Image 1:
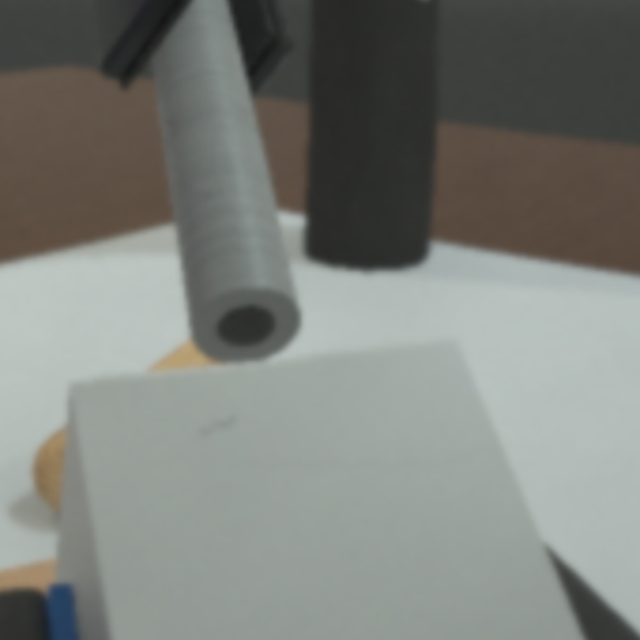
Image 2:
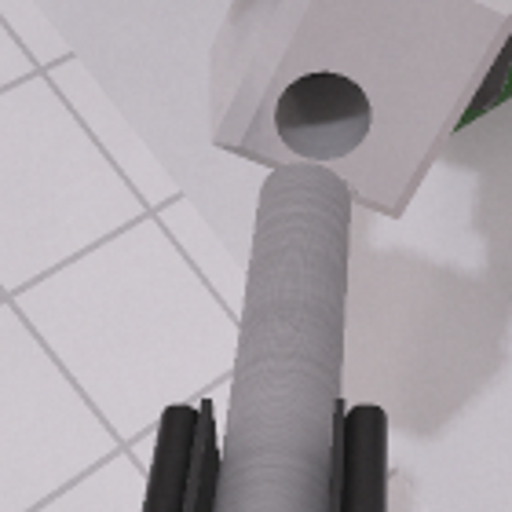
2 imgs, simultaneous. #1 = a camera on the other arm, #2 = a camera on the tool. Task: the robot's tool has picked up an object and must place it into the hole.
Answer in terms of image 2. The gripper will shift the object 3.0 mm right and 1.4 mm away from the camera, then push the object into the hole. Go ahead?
Not yet. Swing the object's back end 6 degrees right, pivoting on its tip. Then make that move, and push it straight in.
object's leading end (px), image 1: [246, 326]
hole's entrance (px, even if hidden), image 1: [258, 519]
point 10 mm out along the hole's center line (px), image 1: [231, 416]
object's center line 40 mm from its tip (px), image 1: [195, 57]
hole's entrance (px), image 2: [323, 117]
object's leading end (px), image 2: [304, 202]
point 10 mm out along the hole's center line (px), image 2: [329, 163]
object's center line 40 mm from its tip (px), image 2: [278, 474]
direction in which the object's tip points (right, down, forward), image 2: [0.00, -0.68, 0.73]
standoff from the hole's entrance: 19.6 mm
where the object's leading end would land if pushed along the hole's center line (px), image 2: [294, 108]
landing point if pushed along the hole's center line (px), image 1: [301, 517]

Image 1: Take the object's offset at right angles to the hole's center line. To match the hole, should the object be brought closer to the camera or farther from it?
Closer

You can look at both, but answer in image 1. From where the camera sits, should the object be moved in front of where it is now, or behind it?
in front
